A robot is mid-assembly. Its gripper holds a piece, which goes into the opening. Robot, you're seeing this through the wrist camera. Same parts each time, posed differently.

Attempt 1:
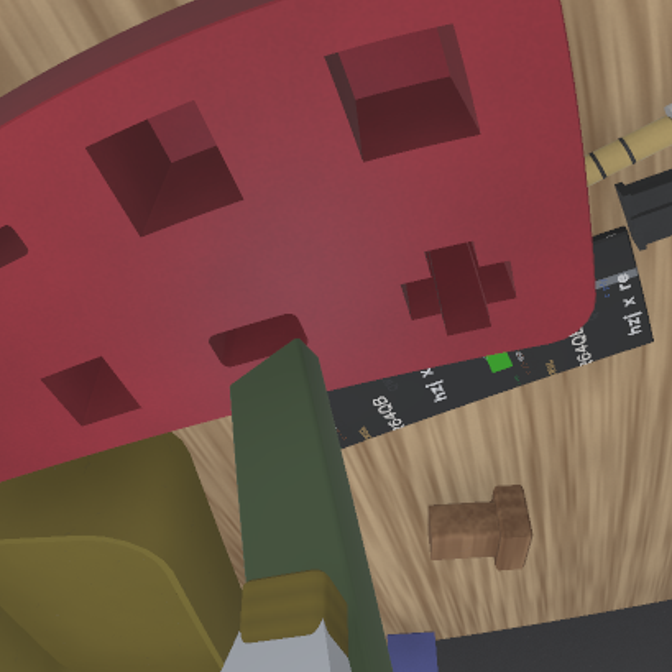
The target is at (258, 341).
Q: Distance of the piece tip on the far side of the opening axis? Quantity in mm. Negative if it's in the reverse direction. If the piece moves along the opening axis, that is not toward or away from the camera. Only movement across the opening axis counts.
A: -1.8

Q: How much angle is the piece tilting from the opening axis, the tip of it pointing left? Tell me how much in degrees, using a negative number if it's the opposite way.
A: +8

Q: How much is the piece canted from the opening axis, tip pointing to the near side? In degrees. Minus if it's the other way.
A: -7
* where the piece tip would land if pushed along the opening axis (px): (276, 335)

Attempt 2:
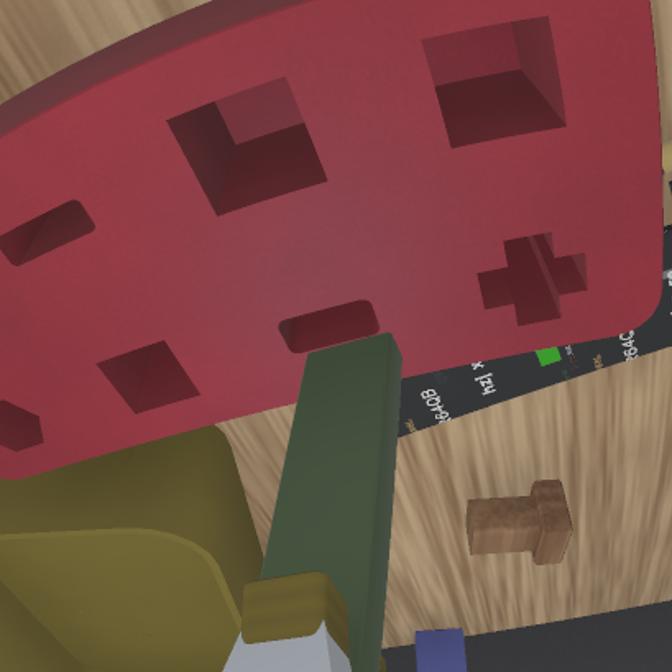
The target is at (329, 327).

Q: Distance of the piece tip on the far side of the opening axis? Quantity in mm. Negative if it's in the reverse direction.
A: -1.4

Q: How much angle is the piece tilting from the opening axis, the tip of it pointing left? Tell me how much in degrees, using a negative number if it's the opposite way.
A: -7

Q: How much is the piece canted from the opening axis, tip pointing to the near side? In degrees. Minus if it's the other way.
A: -2
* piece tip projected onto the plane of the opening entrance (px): (352, 321)

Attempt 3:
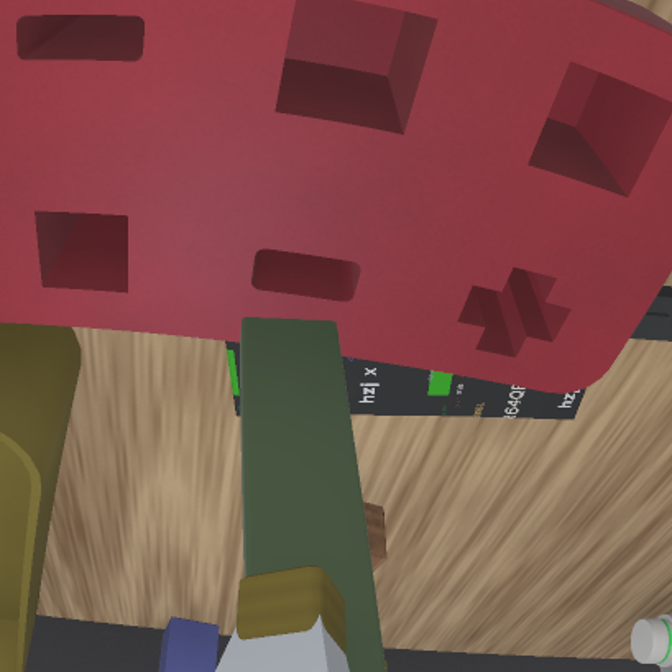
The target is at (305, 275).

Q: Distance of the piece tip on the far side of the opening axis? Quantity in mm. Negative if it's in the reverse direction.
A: +6.6

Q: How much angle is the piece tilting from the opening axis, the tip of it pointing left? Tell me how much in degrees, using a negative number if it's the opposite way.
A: +5

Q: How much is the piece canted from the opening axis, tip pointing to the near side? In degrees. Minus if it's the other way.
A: +2
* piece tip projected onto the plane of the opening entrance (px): (289, 304)

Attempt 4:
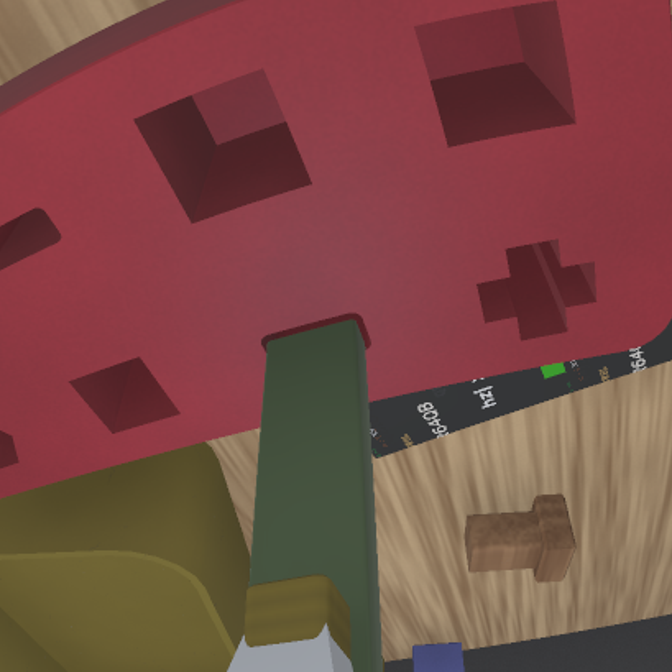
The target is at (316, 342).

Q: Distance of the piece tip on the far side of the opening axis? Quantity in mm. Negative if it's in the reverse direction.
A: 0.0

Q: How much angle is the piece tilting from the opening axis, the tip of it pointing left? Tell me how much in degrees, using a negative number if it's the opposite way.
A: 0

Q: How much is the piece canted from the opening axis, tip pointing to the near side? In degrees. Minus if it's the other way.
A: 0
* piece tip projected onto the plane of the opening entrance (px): (316, 342)

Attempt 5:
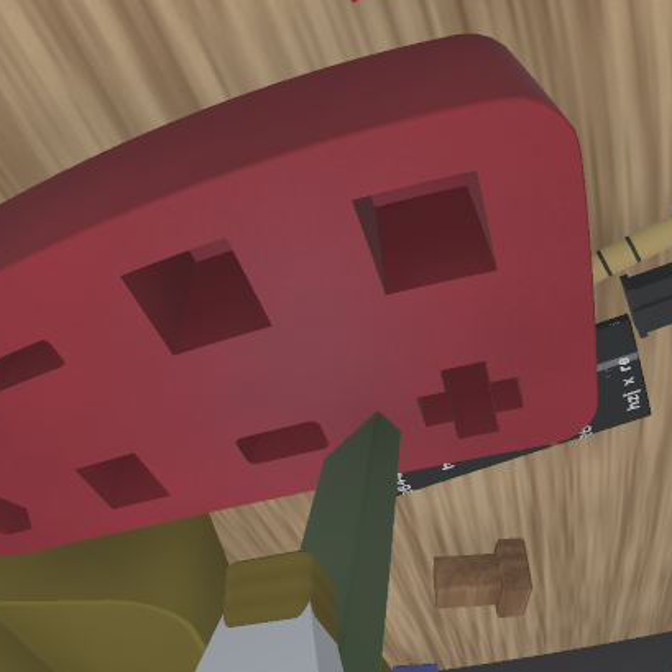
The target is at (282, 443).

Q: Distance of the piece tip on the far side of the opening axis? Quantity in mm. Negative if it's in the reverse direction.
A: -4.4

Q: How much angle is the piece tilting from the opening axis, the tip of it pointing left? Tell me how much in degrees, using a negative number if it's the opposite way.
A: -8

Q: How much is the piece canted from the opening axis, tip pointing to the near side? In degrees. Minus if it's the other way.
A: -20
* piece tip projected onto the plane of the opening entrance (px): (360, 429)

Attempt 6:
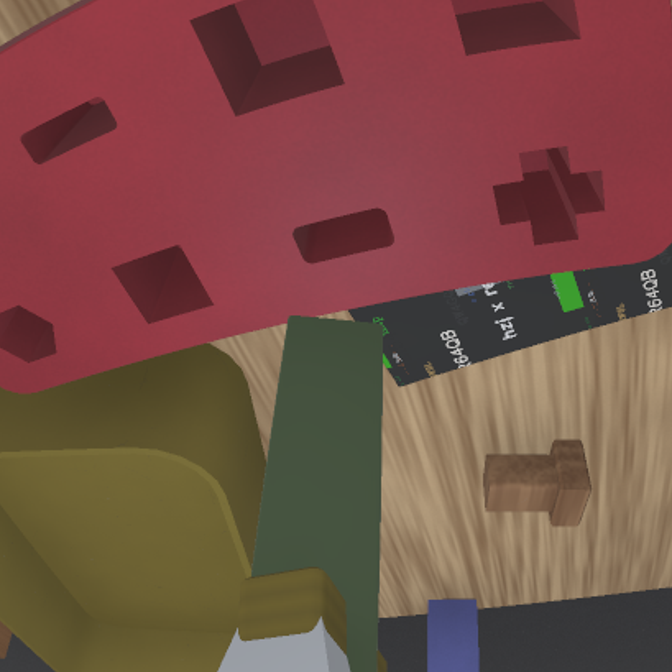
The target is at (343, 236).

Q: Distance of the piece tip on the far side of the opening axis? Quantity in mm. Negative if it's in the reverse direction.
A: +6.5

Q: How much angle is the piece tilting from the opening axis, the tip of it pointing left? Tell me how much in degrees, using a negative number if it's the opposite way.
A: 0

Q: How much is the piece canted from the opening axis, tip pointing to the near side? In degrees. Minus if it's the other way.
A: +1
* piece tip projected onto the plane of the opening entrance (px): (340, 263)

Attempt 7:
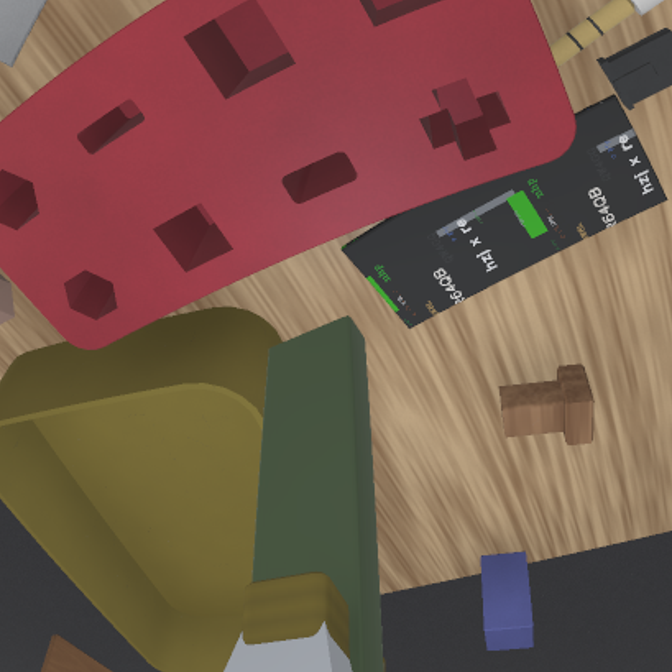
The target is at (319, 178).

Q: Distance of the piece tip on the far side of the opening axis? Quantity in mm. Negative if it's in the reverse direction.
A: +2.7

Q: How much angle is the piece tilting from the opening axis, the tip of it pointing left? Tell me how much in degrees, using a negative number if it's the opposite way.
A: +6

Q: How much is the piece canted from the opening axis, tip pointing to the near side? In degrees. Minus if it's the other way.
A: +3
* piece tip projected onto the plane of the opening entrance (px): (342, 192)
